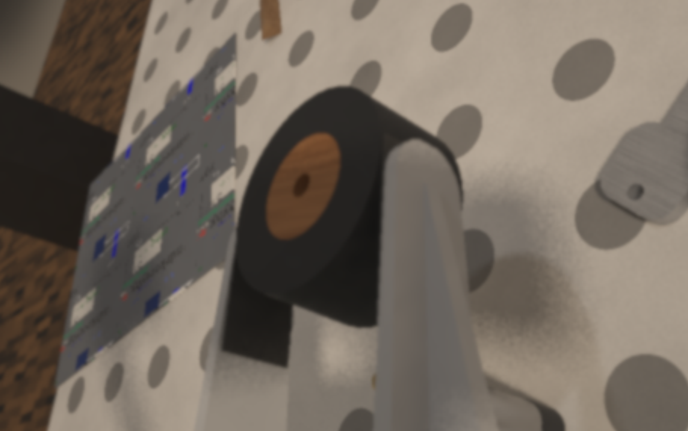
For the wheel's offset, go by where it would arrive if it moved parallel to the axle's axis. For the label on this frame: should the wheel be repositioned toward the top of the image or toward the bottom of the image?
Bottom

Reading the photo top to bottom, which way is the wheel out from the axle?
Toward the top

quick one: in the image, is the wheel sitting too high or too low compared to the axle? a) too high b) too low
a

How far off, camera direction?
9 mm too far from the camera.

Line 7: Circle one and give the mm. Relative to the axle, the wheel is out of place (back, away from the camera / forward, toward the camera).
Back, away from the camera, 9 mm

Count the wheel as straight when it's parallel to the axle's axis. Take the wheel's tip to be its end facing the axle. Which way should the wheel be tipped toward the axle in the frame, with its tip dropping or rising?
rising
